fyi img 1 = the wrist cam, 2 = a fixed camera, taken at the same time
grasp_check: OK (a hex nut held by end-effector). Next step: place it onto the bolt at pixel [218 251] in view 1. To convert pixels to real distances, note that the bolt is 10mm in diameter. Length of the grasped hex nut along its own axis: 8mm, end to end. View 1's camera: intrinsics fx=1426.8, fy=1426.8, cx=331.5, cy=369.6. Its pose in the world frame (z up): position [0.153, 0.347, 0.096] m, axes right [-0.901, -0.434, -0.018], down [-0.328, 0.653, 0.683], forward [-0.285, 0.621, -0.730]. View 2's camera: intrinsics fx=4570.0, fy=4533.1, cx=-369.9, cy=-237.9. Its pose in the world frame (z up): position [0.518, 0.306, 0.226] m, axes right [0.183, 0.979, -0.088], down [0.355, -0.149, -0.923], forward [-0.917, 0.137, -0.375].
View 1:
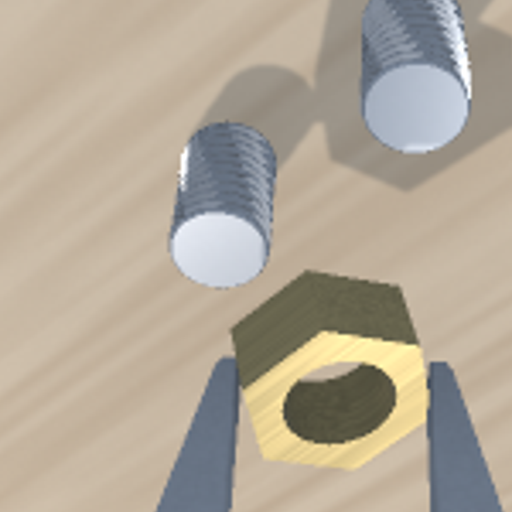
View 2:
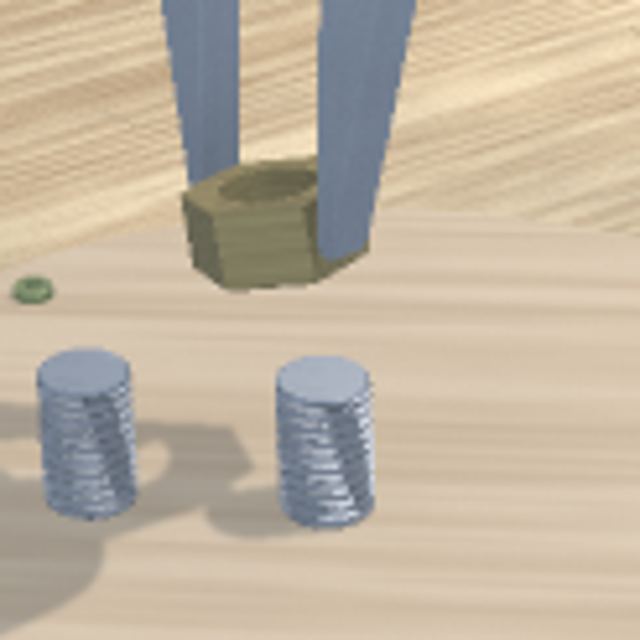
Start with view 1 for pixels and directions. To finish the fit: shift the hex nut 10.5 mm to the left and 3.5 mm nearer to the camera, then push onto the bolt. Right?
No. Tilt the hex nut's rear end 12° to the left, pivoting on its leading end. Then make that move, and guide it straight on.
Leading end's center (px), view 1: (322,340)
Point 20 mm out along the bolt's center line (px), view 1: (201,396)
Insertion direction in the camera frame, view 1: [0.02, -0.68, 0.73]
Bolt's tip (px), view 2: (322,377)
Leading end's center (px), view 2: (281,261)
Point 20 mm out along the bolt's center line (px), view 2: (316,204)
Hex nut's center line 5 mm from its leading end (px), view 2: (273,216)
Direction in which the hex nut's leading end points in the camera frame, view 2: [0.19, 0.96, 0.20]
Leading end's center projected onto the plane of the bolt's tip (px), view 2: (284,327)
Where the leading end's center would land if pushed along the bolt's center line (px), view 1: (324,287)
